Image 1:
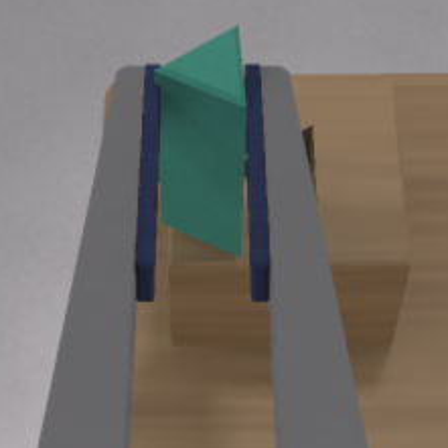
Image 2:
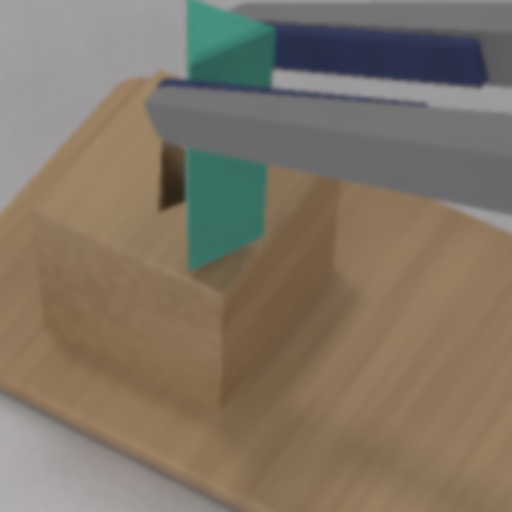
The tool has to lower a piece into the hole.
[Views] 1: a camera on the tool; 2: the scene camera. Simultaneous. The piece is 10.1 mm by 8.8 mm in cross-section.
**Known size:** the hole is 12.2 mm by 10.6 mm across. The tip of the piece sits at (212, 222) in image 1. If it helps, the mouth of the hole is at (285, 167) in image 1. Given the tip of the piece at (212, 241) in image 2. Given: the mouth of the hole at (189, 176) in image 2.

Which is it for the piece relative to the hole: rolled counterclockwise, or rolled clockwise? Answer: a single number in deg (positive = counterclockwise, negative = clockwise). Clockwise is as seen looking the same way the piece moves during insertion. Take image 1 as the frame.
3
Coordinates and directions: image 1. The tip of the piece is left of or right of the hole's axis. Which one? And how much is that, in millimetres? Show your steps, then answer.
Tip at (212, 222), hole at (285, 167)
Gap along the axis ≈ 1.9 mm
Pushed straight in, it lands at (211, 230)
Its miss has a component of 70.5 px left
Scale that way ≈ 8.49 px/mm
Offset = 70.5 / 8.49 = 8.3 mm
So: 8.3 mm left
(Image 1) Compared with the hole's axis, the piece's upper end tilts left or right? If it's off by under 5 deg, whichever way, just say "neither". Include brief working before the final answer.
Tip at (212, 222)
30 mm back along its center line: (213, 75)
If it were straight, that would be at (213, 73)
The difference has a component of 0.6 px left
At about 10.04 px/mm, that's 0.6 / 10.04 = 0.1 mm
Its upper end leans asin(0.1 / 30) = 0° that way
So: neither
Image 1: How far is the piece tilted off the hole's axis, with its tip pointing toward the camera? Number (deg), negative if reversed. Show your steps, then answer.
If it were straight, the piece would be seen about 30° from end-on
It's seen about 29° from end-on
Its upper end leans 30 - 29 = 1° toward the camera, so its tip points away from the camera
So: -1
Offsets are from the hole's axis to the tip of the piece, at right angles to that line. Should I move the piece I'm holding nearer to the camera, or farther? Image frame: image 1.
I should move it farther.
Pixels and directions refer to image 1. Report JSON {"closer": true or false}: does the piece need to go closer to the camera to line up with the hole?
{"closer": false}
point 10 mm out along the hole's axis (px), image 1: (289, 121)
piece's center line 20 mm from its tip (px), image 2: (215, 112)
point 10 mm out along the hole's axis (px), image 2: (189, 113)
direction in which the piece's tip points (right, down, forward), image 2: [0.01, 0.57, 0.82]
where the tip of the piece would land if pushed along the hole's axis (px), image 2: (212, 252)
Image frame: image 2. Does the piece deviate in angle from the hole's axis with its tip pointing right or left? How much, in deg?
0 deg
